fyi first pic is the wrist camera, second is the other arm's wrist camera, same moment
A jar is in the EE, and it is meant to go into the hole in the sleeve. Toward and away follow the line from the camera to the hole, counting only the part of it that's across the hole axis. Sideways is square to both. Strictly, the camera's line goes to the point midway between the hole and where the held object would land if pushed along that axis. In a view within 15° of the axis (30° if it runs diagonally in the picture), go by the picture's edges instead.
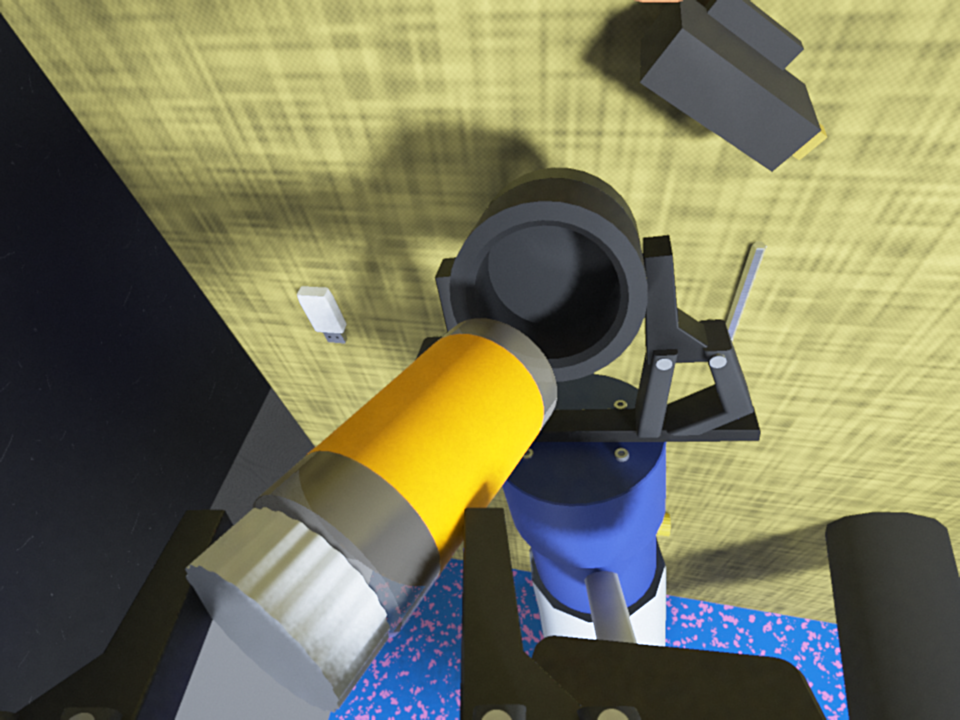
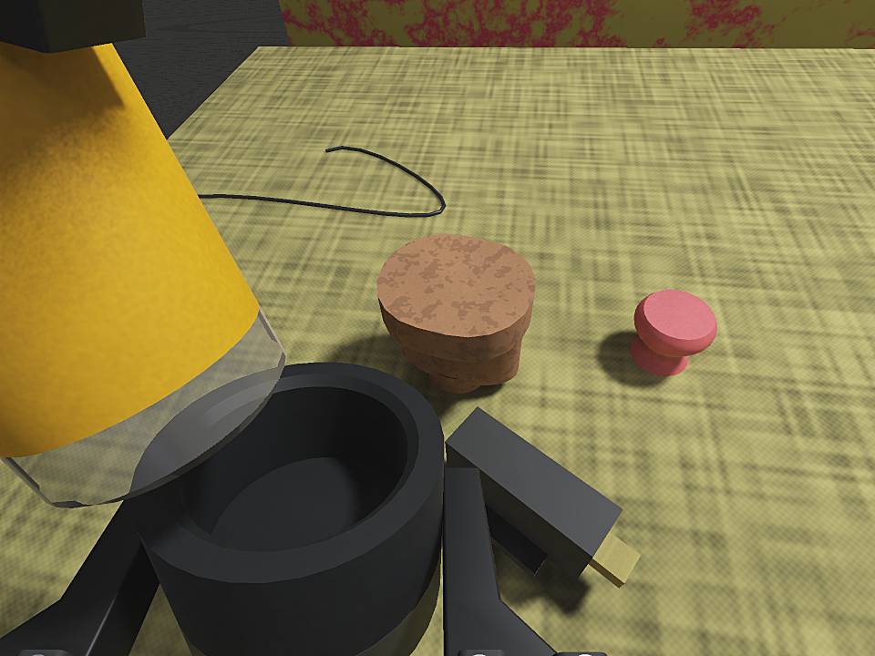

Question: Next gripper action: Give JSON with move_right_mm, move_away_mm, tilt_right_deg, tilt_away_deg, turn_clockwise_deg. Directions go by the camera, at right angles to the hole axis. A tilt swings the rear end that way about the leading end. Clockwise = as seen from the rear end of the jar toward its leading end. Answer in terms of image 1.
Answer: {"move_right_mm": 6.5, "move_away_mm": -15.5, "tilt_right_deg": 18, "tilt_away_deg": -7, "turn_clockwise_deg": 0}
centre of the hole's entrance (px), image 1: [544, 300]
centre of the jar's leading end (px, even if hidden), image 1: [500, 372]
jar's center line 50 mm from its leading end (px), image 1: [378, 507]
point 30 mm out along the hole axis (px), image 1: [532, 358]
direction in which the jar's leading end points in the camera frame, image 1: [0.50, -0.51, 0.70]
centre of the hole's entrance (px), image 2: [298, 443]
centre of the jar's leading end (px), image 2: [179, 417]
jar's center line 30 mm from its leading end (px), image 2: [31, 219]
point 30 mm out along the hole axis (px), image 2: [272, 292]
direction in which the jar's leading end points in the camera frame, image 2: [0.31, 0.83, 0.46]
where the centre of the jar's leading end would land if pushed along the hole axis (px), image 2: [204, 496]
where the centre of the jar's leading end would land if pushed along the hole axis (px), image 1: [509, 342]
